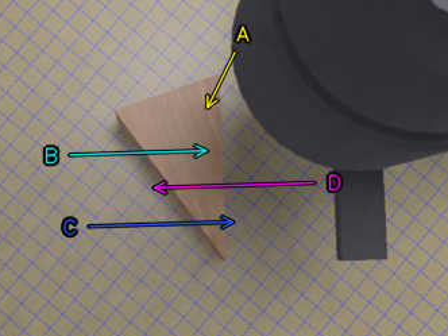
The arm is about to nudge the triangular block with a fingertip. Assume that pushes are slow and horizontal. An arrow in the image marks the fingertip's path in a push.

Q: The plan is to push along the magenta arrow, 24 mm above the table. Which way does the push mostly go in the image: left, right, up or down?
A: left

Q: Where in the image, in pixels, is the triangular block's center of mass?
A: (184, 151)

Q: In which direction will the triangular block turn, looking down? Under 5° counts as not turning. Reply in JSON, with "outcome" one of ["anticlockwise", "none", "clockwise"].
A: {"outcome": "clockwise"}
